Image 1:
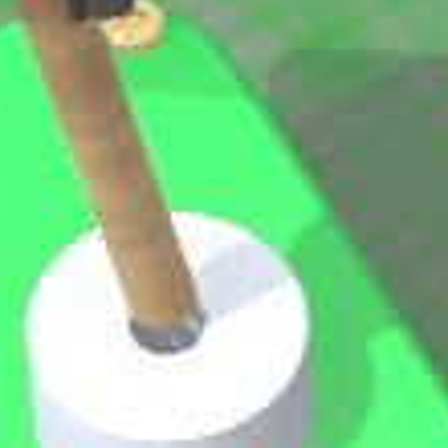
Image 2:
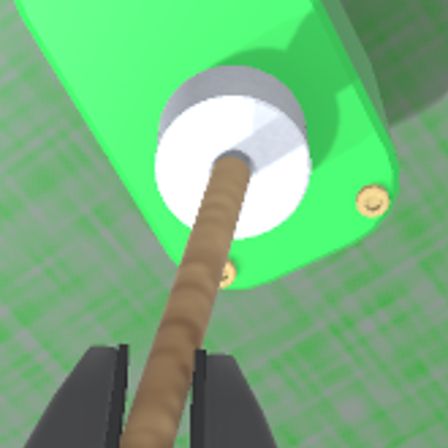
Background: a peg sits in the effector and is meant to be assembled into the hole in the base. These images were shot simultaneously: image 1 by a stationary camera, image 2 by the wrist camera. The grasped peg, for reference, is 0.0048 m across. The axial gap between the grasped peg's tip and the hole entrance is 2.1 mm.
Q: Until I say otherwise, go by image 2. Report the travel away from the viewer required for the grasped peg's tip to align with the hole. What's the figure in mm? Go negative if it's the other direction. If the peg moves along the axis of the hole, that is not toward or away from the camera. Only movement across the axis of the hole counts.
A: 0.5
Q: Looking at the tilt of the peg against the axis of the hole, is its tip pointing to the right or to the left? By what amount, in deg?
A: Right, 8.9°
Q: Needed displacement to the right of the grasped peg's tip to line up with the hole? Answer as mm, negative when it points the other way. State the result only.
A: 0.2
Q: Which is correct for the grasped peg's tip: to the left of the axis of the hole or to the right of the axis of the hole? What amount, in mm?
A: Left, 0.2 mm
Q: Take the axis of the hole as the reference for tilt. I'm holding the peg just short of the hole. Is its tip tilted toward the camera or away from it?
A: Toward the camera.
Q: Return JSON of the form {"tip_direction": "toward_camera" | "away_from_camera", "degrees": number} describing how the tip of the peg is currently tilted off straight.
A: {"tip_direction": "toward_camera", "degrees": 3.0}
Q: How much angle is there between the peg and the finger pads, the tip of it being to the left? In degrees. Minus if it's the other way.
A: -8.5
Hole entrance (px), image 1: (167, 322)
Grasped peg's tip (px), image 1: (162, 298)
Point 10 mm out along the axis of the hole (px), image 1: (161, 235)
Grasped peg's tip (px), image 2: (231, 174)
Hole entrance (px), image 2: (232, 170)
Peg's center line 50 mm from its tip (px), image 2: (151, 428)
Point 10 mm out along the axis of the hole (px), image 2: (233, 206)
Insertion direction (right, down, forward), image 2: [0.01, -0.52, 0.85]
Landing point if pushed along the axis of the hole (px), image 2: (230, 167)
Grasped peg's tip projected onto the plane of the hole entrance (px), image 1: (163, 316)
